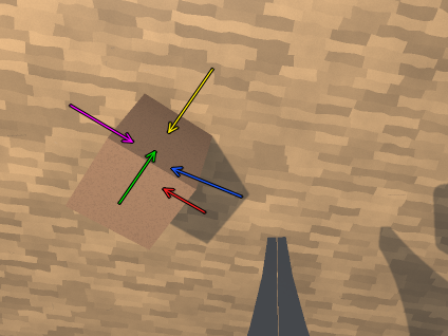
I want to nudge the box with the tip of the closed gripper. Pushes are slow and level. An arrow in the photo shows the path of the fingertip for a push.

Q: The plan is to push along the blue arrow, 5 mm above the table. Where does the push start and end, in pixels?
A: From (241, 196) to (172, 168)

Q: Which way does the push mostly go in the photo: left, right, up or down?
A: left

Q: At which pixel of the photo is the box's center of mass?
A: (146, 167)

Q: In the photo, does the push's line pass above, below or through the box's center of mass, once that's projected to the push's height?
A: Below it

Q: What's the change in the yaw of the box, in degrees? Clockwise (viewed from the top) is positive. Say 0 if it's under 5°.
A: 21
